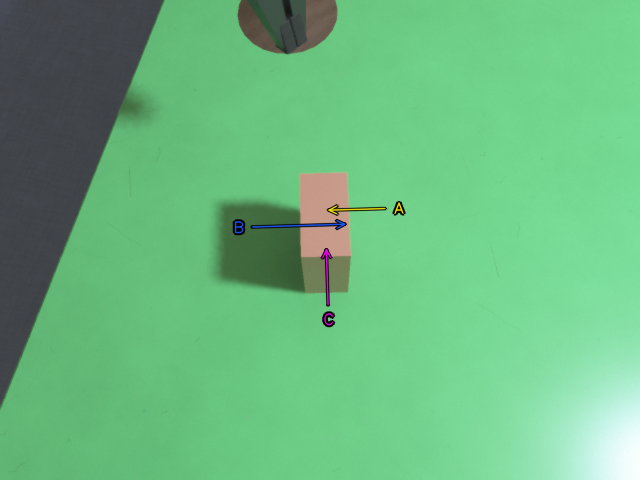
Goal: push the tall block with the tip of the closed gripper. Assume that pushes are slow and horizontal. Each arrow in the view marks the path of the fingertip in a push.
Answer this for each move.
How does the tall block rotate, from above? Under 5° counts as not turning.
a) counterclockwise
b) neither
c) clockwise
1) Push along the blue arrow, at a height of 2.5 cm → c
